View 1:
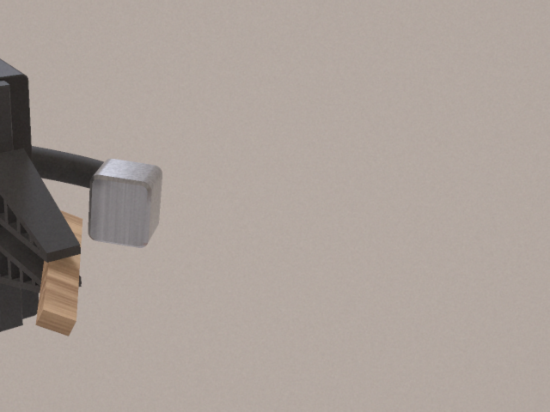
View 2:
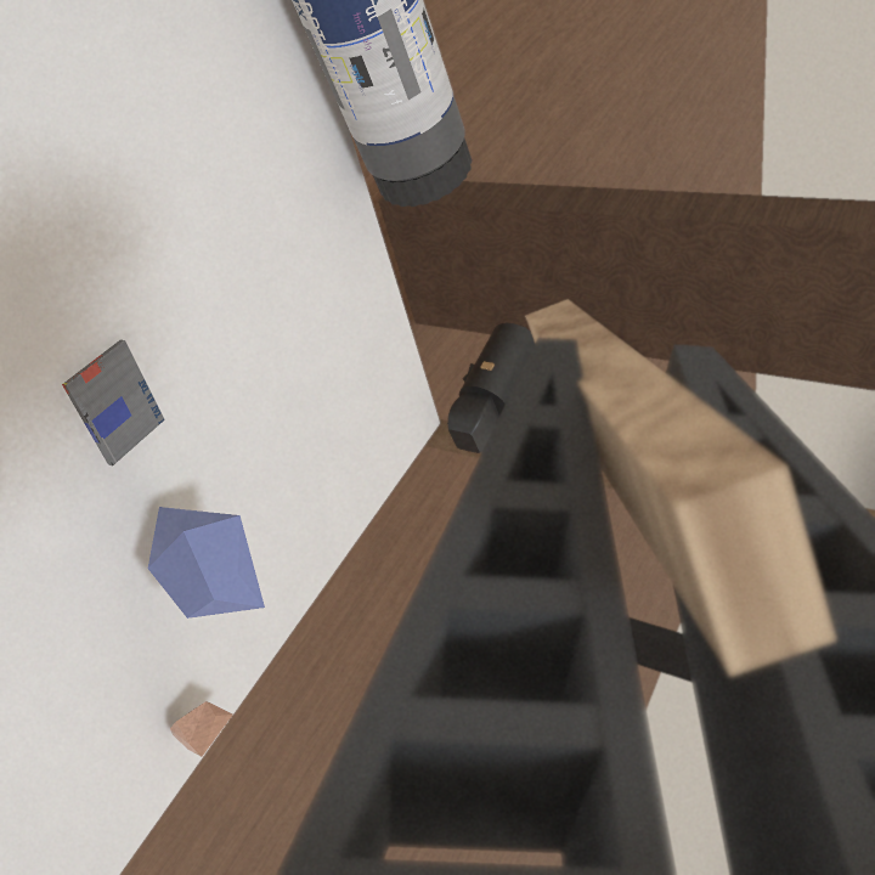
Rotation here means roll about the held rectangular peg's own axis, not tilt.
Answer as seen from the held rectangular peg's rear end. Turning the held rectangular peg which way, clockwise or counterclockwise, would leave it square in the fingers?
Clockwise

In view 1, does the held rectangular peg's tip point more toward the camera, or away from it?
Toward
